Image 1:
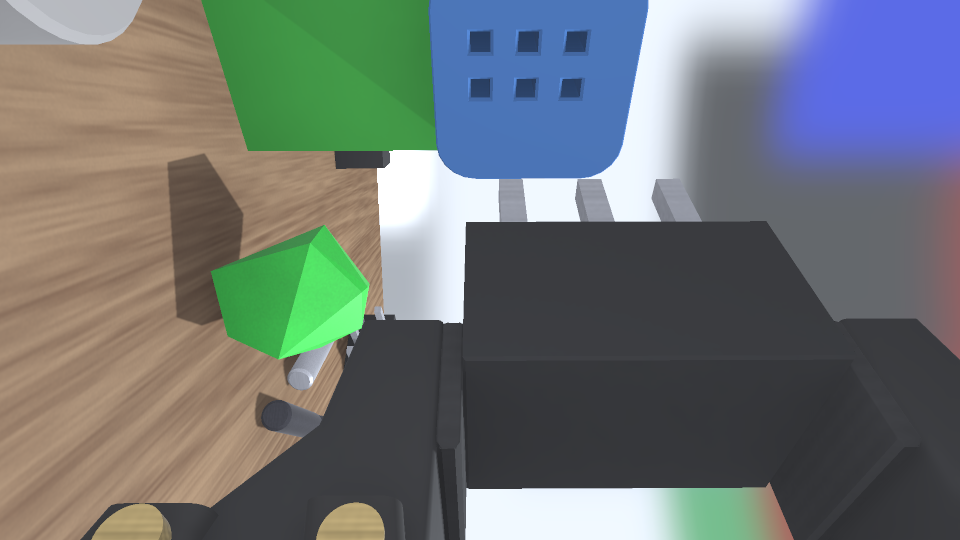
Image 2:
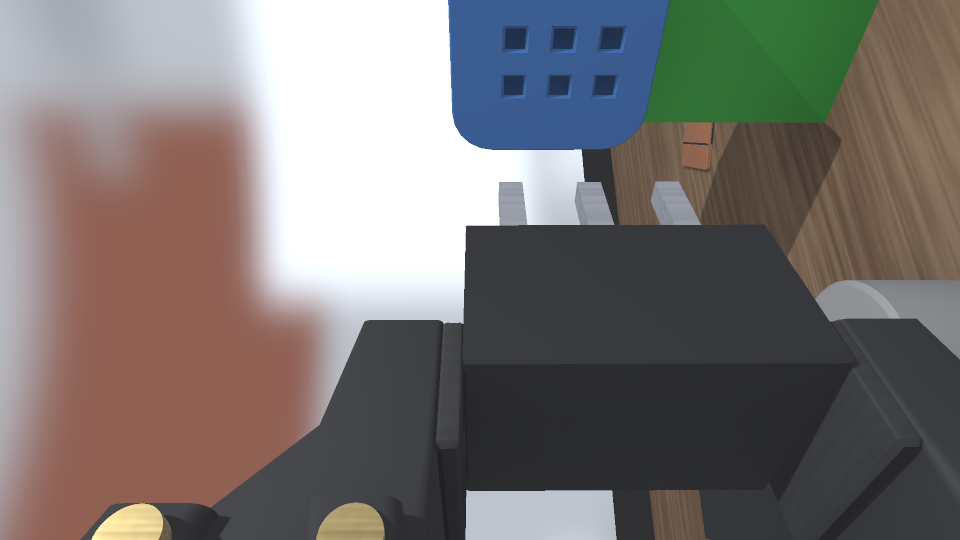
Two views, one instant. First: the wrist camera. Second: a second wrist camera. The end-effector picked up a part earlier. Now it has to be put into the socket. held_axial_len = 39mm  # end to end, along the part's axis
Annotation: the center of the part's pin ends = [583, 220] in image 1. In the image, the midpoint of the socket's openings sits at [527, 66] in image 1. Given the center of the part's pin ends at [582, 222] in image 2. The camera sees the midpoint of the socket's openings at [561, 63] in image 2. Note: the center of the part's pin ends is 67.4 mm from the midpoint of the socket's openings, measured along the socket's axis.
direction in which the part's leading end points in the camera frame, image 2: [-0.01, -0.65, 0.76]
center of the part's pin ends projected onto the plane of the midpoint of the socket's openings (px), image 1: [544, 64]
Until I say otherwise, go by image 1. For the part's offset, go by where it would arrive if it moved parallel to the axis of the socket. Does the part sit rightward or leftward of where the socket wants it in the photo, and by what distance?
Rightward, 4 mm
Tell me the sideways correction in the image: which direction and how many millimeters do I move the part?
Left, 4 mm
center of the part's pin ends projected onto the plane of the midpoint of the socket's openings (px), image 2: [544, 66]
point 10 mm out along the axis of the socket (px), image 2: [566, 79]
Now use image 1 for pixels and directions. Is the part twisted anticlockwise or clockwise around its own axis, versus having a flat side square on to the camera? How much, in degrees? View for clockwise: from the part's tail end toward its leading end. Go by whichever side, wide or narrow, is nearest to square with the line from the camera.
17.9° clockwise
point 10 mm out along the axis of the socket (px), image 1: [530, 82]
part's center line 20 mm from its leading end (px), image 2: [604, 311]
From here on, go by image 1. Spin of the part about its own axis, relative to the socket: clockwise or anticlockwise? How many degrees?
0.0°
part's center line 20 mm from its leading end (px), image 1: [604, 308]
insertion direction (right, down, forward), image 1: [-0.01, -0.65, 0.76]
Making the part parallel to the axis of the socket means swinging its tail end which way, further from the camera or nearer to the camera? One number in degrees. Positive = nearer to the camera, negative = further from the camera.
0.0
